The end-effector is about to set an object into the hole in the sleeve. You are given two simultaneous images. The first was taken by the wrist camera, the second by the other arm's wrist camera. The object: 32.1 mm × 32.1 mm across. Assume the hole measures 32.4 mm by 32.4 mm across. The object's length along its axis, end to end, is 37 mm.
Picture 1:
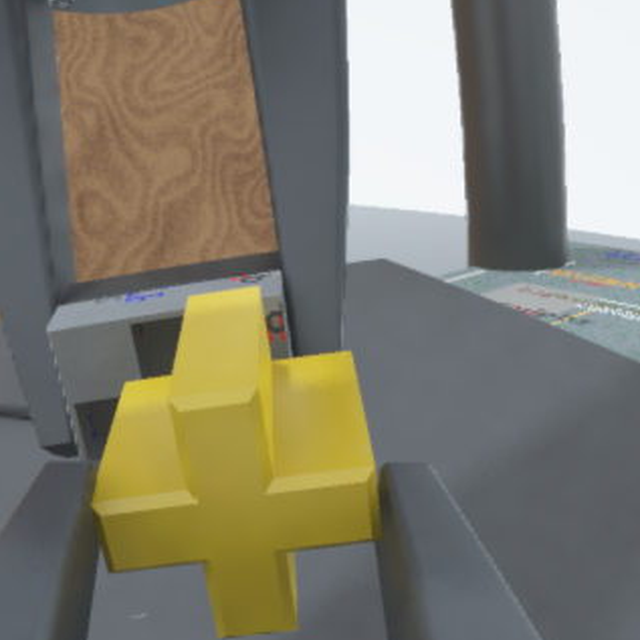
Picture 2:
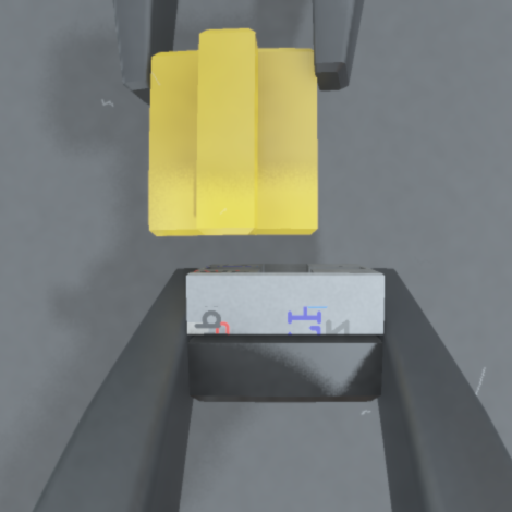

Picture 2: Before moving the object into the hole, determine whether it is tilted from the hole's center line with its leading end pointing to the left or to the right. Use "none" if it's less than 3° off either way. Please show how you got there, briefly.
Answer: Leading end at (234, 235)
30 mm back along its center line: (234, 86)
If it were straight, that would be at (234, 86)
The difference has a component of 0.0 px to the right
At about 5.01 px/mm, that's 0.0 / 5.01 = 0.0 mm
Its tail end leans asin(0.0 / 30) = 0° that way
=> none
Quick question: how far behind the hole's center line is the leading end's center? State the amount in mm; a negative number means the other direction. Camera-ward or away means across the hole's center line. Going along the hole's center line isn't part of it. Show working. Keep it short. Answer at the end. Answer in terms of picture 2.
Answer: Picture 2: leading end at (234, 235), hole at (285, 267)
Picture 1: leading end at (242, 393), hole at (183, 417)
Let g be the gap along the axis, d the offset away from picture 2's camera, and s the offset to the right in picture 2
s ≈ -10.3 mm
In picture 2 it looks 6.4 mm out along the axis: 1.0 g + 0.06 d = 6.4
In picture 1 it looks -4.7 mm out along the axis: 0.43 g + 0.84 d + 0.33 s = -4.7
Solving: g = 6.7 mm, d = -5.0 mm
=> -5.0
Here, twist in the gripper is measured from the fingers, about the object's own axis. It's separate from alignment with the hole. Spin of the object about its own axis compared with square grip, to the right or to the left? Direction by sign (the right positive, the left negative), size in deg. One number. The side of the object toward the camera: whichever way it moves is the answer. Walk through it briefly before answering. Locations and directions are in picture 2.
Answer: Across its leading end, its midline runs from (160, 236) to (309, 234)
Square in the fingers, that would run from (164, 236) to (309, 234)
So it's rolled about 9° to the right
=> 9
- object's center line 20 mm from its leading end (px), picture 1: (239, 457)
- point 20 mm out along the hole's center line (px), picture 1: (173, 480)
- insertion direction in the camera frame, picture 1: [0.04, -0.54, 0.84]
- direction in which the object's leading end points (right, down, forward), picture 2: [0.00, 0.99, 0.14]
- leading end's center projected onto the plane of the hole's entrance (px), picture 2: (234, 269)
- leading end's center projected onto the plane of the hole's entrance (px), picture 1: (243, 375)
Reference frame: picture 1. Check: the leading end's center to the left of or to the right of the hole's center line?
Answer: right
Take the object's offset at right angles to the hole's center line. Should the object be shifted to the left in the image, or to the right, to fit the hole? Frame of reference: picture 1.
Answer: It should be shifted to the left.
